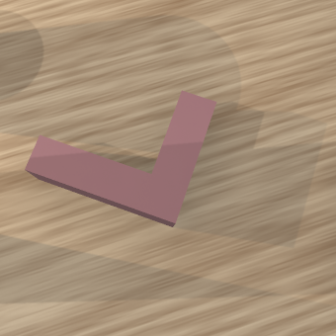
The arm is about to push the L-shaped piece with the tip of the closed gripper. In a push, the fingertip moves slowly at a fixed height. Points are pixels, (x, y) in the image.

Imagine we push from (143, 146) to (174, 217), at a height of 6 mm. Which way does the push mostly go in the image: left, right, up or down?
down

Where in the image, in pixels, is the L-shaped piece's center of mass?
(136, 168)

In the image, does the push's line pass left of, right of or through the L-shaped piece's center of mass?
Right of it

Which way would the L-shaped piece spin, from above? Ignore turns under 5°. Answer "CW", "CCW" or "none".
CW
